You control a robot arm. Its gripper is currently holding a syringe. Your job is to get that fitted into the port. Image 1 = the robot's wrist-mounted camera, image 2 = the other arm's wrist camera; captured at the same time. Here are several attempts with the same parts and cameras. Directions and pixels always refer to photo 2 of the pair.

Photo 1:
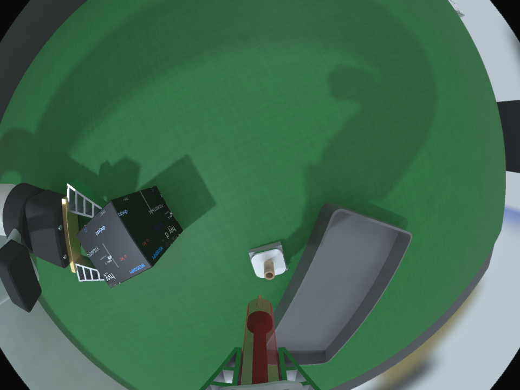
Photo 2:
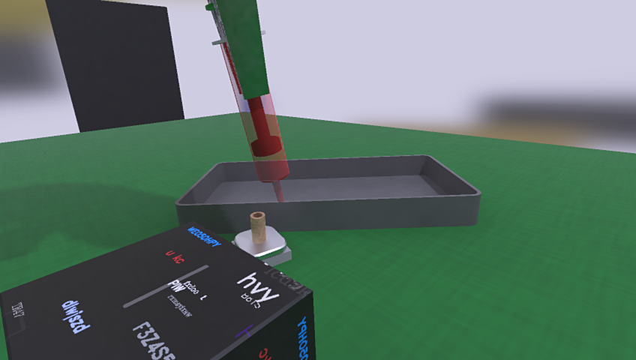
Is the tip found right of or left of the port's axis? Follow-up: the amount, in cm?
1.47 cm right

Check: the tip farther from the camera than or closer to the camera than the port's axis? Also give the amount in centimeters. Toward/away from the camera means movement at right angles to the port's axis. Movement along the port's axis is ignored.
0.59 cm closer

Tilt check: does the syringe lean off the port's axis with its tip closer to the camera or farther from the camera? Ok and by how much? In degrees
2° farther
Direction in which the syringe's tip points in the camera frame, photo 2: [0.19, 0.89, 0.40]

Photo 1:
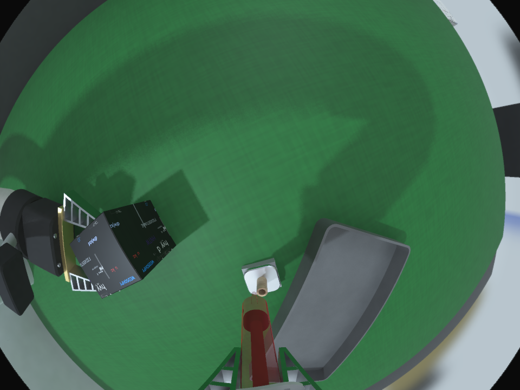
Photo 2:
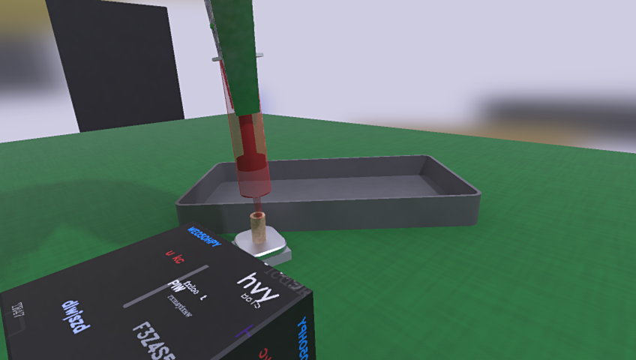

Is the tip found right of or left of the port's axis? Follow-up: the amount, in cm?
0.10 cm right

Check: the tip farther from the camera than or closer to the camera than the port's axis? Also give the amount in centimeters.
0.64 cm closer

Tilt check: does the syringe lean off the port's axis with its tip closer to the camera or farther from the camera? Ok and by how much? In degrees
3° closer
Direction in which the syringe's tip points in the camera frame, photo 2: [0.07, 0.94, 0.32]

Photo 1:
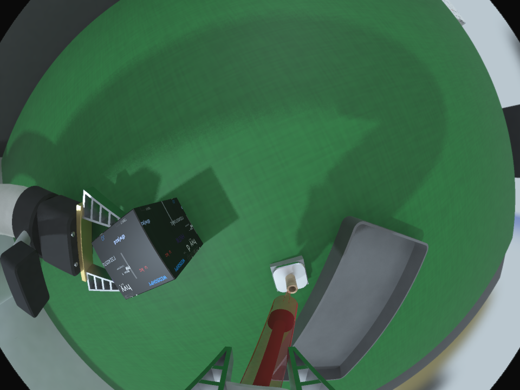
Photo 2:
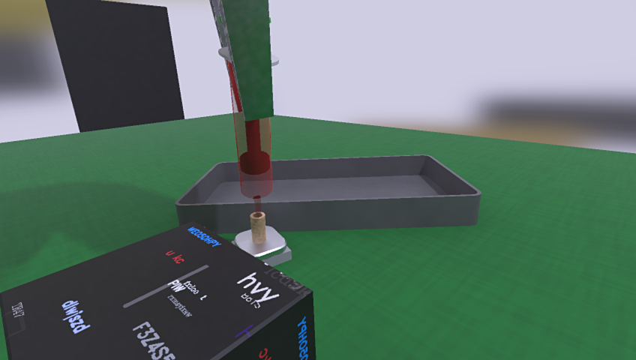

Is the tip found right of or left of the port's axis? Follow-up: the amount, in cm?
0.06 cm right

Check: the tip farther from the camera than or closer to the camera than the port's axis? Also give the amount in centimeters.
0.35 cm closer

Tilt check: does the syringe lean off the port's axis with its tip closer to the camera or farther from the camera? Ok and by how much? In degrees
12° farther
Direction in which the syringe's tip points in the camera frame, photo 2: [-0.04, 0.84, 0.55]

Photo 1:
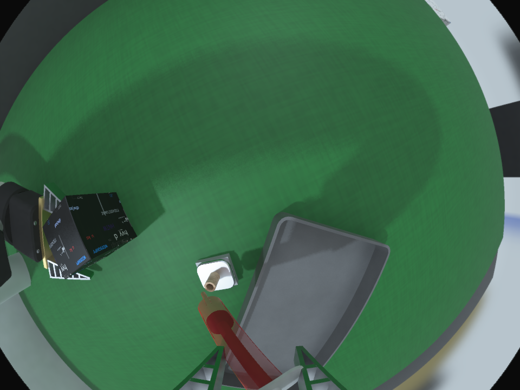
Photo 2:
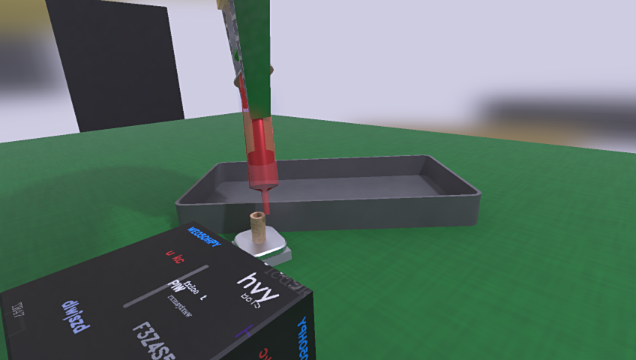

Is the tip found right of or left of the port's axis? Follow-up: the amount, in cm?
0.57 cm right

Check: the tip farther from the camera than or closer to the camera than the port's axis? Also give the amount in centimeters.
0.47 cm closer

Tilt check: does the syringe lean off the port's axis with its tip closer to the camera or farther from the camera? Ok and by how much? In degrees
32° closer
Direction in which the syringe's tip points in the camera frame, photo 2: [0.12, 0.98, -0.18]
